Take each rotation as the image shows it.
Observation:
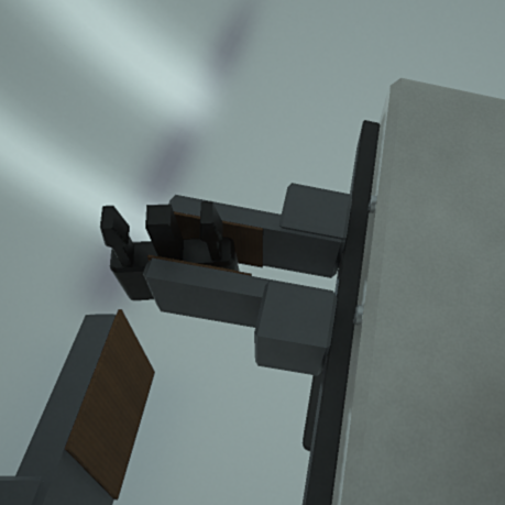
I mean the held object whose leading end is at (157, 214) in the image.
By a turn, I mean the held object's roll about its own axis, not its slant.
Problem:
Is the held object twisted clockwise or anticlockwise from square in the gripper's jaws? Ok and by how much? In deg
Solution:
Anticlockwise, 14 degrees

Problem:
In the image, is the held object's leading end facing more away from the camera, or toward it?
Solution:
Toward

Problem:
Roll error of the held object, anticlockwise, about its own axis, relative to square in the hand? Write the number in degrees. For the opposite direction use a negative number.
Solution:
+14
